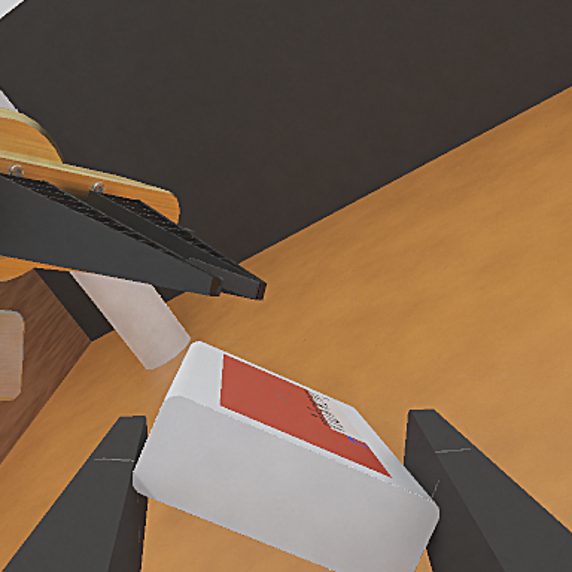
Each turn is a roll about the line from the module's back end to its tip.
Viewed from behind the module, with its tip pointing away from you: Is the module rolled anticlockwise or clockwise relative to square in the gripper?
Clockwise
